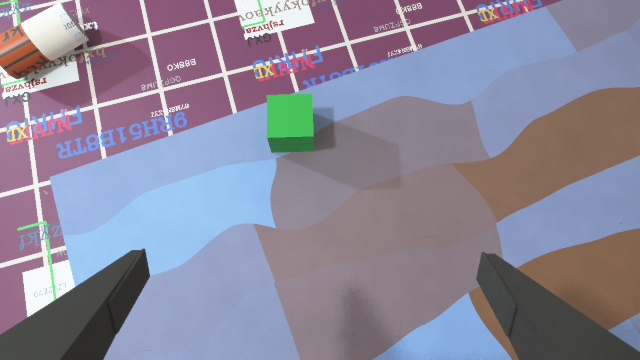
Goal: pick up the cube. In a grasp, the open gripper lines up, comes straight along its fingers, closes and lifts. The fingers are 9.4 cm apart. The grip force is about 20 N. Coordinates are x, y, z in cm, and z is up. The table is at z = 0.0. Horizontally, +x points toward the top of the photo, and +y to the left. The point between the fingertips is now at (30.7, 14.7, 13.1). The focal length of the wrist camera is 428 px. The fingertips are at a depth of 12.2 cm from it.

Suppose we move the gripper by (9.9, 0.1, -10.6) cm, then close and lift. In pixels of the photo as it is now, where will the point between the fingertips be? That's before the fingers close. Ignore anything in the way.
(312, 103)

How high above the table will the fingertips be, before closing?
2.5 cm

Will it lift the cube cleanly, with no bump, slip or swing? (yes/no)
yes
